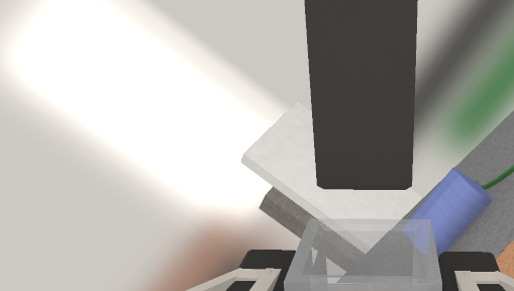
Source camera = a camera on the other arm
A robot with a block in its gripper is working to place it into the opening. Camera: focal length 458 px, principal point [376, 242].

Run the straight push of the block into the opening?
Yes. It's lined up and straight, so push it straight in.
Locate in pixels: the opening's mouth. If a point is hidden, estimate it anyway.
[366, 246]
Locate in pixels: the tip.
[366, 176]
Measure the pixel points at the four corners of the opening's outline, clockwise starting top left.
[324, 225], [414, 226], [418, 272], [309, 271]
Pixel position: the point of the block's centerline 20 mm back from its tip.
[364, 42]
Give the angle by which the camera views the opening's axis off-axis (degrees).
63°
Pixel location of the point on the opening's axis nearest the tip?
[365, 177]
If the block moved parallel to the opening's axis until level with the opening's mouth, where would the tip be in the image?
[367, 245]
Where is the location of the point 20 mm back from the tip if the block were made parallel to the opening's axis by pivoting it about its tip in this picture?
[364, 42]
